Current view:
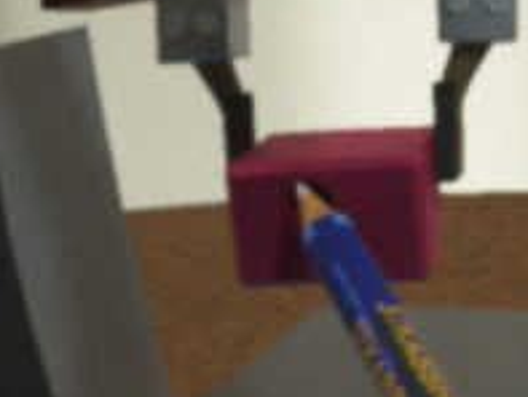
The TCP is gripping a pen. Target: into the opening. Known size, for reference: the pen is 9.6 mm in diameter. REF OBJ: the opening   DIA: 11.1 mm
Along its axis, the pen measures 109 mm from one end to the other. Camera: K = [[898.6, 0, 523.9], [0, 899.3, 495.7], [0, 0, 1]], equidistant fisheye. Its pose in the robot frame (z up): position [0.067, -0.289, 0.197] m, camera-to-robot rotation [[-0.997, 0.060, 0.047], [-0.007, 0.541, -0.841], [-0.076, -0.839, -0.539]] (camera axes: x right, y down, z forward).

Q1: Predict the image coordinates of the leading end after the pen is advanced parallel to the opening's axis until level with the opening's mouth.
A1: (303, 180)
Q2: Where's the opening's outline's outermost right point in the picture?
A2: (335, 206)
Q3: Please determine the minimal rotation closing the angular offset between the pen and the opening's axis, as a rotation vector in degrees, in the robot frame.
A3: [20, -1, -26]
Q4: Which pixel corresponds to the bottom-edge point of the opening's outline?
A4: (311, 232)
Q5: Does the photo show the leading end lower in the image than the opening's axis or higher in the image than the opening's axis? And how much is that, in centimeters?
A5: 0.57 cm higher
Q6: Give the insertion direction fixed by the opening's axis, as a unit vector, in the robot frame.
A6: [0.01, -1.00, 0.03]
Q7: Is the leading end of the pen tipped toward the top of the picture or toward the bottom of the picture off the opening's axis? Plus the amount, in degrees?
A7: 17.6° up
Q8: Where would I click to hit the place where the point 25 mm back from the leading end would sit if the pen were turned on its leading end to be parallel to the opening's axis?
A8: (266, 222)
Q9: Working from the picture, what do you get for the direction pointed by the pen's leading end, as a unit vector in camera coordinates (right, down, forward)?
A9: [-0.45, -0.72, 0.52]
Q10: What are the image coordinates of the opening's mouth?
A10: (308, 207)
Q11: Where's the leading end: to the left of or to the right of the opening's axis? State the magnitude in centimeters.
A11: 0.06 cm left
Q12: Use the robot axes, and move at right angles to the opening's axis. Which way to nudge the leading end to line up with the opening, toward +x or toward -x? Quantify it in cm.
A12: 0.01 cm -x
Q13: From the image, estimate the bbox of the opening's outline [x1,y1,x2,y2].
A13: [282, 181, 335, 232]
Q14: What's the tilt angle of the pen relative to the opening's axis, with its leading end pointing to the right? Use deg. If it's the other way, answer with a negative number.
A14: -26.7
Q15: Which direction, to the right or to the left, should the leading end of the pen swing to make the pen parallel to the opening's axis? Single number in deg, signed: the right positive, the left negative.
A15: +26.7
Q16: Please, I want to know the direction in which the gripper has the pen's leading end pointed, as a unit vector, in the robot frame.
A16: [0.43, -0.83, 0.36]
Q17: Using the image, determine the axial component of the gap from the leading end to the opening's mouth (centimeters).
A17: 0.41
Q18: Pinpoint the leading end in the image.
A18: (299, 185)
